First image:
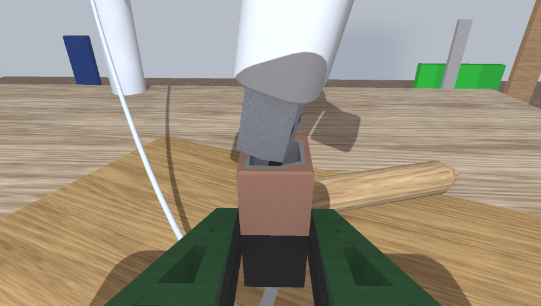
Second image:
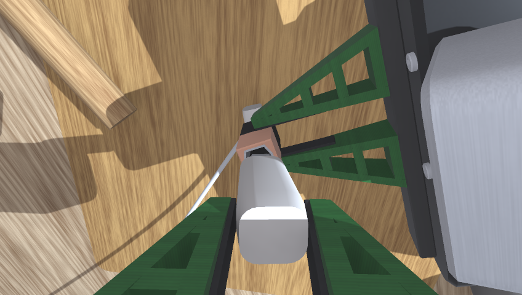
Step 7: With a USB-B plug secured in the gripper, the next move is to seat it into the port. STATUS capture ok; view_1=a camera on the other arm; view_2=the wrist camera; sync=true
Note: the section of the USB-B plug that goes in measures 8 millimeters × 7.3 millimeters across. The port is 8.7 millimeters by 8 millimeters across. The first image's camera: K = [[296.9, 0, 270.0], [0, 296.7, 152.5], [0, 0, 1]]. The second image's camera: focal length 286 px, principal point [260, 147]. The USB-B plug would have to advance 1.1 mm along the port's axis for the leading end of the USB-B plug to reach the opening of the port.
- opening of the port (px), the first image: [275, 151]
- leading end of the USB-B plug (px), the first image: [267, 145]
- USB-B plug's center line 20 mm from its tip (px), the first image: [295, 18]
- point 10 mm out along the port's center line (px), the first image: [275, 93]
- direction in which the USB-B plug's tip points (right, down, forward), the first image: [-0.18, 0.75, 0.64]
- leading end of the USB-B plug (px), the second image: [260, 164]
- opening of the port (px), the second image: [259, 159]
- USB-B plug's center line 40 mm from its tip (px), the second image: [269, 215]
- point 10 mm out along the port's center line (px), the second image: [257, 174]
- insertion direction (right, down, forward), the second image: [0.04, -0.40, 0.91]
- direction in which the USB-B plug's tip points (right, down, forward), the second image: [-0.05, -0.19, 0.98]
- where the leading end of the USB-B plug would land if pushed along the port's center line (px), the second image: [260, 163]
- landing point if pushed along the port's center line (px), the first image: [267, 151]
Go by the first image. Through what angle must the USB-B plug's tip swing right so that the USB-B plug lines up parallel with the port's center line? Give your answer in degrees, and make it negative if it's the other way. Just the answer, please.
+10
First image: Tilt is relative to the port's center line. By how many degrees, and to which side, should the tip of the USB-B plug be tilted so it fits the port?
10° to the right
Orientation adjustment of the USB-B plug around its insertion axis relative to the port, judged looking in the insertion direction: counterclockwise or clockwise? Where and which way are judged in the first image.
counterclockwise
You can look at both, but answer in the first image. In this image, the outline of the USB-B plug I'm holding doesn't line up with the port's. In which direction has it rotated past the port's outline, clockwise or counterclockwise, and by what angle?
Clockwise, 20°.
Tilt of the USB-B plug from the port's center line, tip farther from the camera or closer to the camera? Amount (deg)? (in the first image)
farther, 9°
